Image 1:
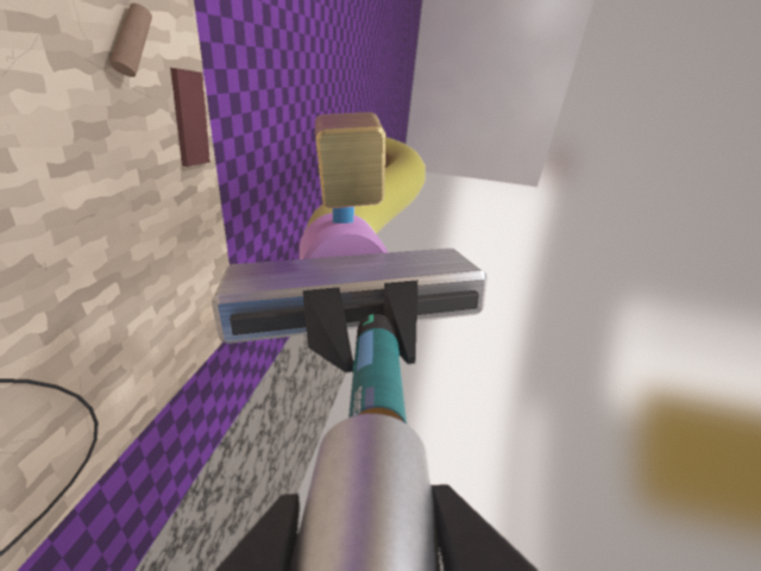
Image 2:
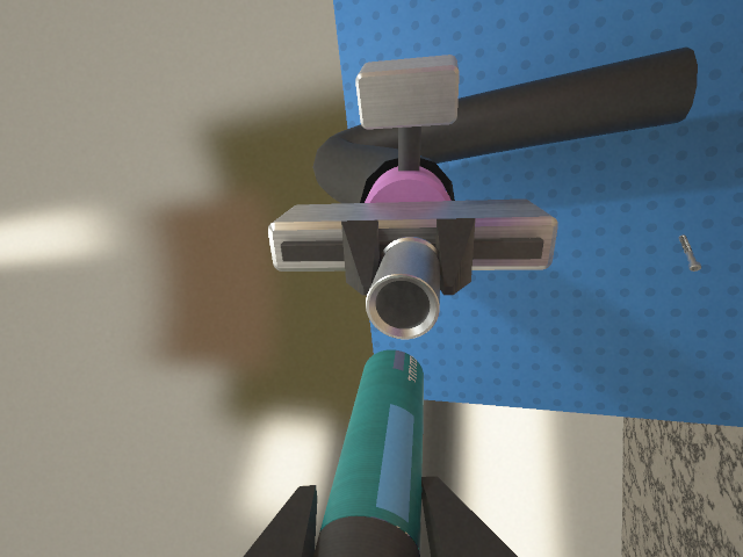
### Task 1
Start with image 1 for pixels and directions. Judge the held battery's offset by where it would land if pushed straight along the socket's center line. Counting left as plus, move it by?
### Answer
1.0 mm
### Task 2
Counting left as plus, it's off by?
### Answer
-1.0 mm
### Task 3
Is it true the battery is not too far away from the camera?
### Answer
No
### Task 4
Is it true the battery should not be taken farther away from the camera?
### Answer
Yes
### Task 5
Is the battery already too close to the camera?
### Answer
No
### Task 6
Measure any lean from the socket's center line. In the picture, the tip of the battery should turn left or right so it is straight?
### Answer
left
